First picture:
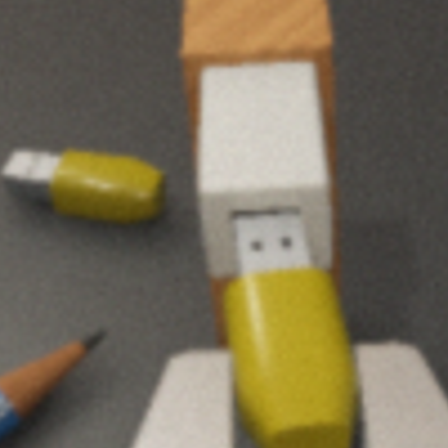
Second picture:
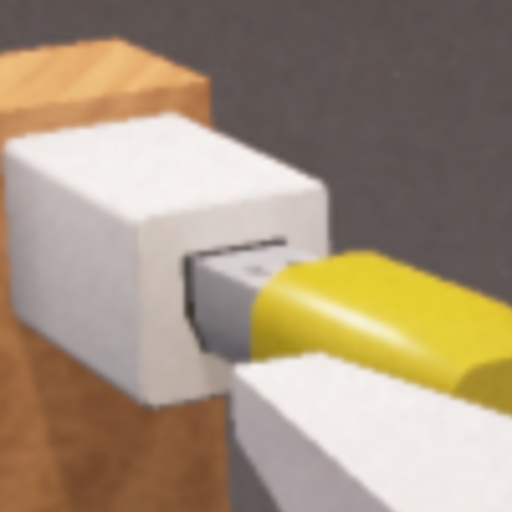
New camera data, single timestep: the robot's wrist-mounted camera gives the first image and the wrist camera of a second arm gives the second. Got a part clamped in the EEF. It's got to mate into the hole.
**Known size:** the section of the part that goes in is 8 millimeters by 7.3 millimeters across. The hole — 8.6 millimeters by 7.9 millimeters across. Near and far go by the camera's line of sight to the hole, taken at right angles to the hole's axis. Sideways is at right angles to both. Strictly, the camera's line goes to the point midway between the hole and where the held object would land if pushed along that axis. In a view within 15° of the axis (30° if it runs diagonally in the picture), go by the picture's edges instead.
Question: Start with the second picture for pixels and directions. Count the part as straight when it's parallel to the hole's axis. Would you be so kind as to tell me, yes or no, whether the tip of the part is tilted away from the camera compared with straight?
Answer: No

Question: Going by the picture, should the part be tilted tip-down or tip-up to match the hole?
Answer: tip-up

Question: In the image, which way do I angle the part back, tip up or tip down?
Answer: Tip up

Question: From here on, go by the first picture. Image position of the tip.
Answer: (266, 235)

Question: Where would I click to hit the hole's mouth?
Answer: (267, 232)

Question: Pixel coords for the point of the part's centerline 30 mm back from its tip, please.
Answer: (302, 417)

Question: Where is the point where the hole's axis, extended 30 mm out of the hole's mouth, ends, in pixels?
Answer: (276, 417)

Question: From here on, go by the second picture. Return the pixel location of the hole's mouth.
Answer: (236, 296)

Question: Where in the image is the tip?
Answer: (238, 298)

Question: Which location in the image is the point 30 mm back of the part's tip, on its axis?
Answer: (467, 399)

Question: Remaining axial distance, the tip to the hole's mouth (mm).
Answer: 0.5 mm

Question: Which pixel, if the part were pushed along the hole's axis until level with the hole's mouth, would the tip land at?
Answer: (235, 297)

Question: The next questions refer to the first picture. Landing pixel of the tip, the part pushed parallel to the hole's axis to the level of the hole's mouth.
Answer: (266, 232)

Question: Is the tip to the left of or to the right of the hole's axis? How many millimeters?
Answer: Left, 0.1 mm
